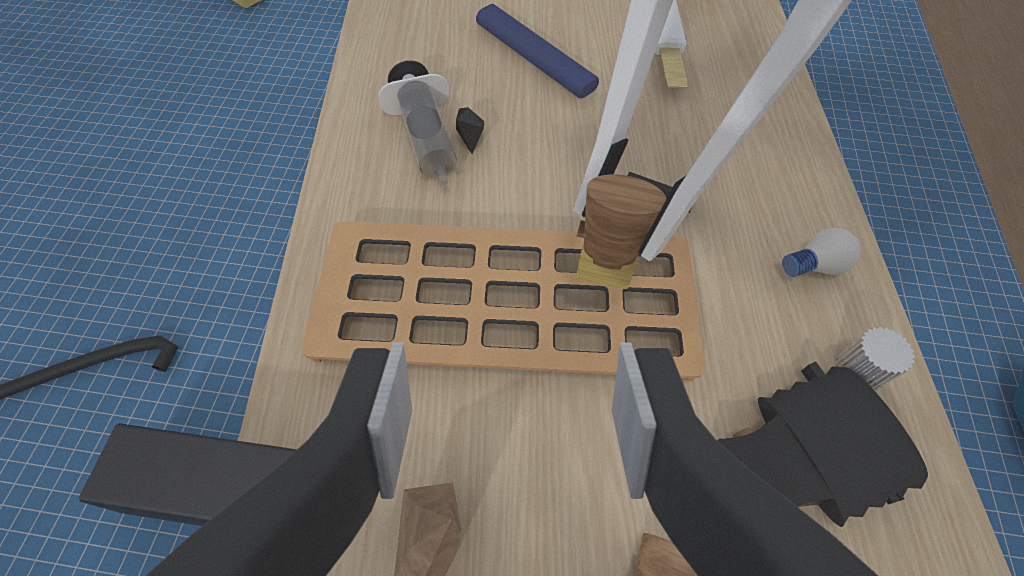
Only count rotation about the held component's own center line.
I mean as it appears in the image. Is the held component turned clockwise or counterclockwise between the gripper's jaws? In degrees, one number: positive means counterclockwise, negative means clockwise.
25.7
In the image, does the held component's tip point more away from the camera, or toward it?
Away
